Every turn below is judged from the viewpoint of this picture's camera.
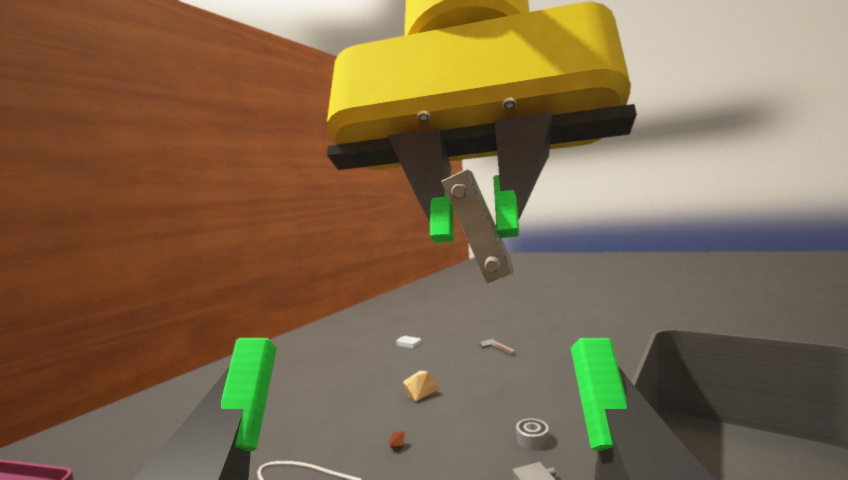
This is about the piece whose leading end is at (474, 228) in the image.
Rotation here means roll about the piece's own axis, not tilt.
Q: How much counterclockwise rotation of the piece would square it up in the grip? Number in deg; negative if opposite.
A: -19
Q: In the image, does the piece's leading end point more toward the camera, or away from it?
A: toward
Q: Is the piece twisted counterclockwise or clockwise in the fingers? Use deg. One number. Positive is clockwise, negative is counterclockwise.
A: -19
